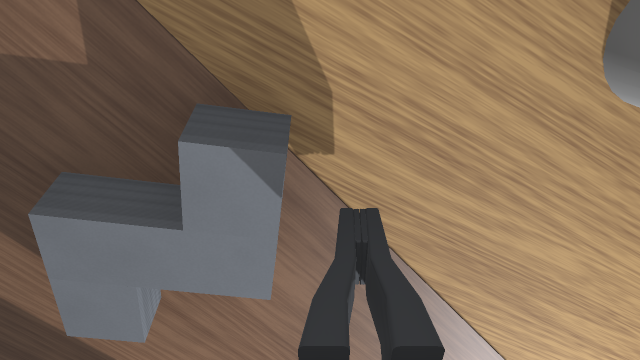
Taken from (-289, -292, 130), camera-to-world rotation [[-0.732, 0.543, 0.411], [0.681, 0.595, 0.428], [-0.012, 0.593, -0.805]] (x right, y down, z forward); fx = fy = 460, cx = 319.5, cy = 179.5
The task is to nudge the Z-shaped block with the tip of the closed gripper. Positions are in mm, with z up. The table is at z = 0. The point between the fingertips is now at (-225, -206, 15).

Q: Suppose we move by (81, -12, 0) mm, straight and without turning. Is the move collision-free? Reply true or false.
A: false

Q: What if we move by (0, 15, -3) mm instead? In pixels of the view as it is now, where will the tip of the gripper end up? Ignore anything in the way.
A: (385, 248)

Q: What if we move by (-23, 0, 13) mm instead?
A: (421, 222)
